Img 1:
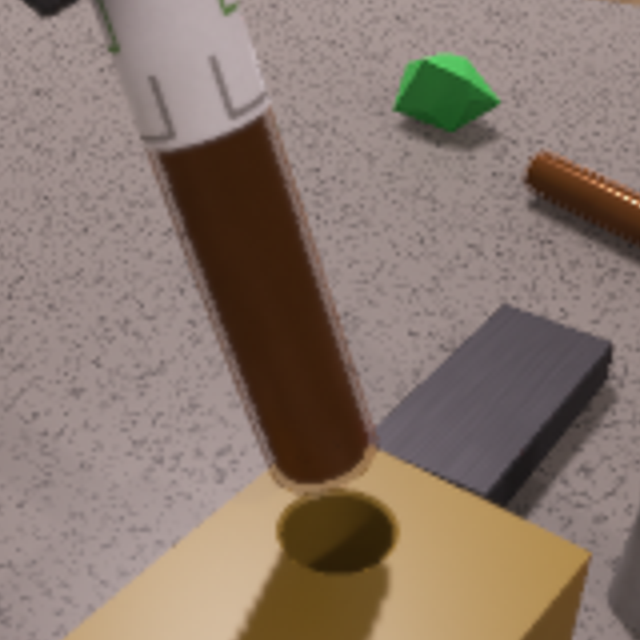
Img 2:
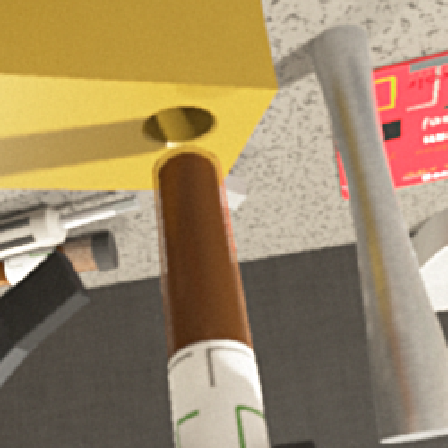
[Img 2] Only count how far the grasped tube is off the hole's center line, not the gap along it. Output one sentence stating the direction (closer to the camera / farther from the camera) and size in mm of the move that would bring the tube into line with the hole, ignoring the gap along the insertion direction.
Move it 1.7 mm farther from the camera.
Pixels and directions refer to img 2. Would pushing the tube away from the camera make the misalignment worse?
No
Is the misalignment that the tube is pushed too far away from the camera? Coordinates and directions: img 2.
No
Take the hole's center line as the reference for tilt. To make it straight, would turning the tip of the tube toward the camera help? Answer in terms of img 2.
Yes
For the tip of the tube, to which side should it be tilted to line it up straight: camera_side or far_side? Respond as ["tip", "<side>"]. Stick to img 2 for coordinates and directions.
["tip", "camera_side"]
